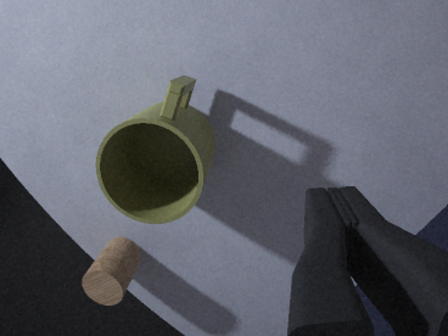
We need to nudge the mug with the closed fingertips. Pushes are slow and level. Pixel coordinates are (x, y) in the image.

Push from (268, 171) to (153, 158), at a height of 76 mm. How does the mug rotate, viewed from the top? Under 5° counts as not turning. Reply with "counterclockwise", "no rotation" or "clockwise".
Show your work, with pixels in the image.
In the image, it goes mostly left.
The center of mass is at (165, 148). Projected to the push's height, it's at (155, 160).
The push's line passes through the center of mass.
Pushing left, through the center of mass, slides it with almost no turn.
Answer: no rotation
